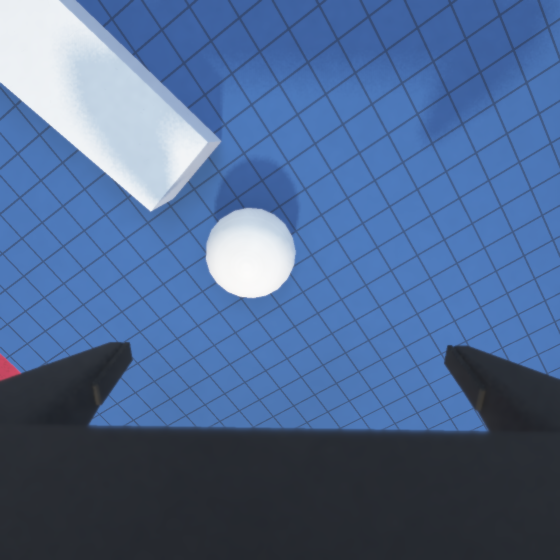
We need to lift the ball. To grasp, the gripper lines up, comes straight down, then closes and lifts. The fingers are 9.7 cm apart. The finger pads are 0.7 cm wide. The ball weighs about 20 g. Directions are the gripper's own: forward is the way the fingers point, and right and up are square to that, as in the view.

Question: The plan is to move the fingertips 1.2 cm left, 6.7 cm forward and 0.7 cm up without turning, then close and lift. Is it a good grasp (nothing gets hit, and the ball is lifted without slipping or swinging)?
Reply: Yes

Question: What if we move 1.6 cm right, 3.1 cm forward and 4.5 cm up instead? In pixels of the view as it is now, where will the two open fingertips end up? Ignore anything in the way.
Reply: (193, 190) and (477, 191)

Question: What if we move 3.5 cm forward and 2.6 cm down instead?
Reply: (172, 360) and (403, 363)

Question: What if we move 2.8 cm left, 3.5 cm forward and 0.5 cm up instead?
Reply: (94, 291) and (340, 293)
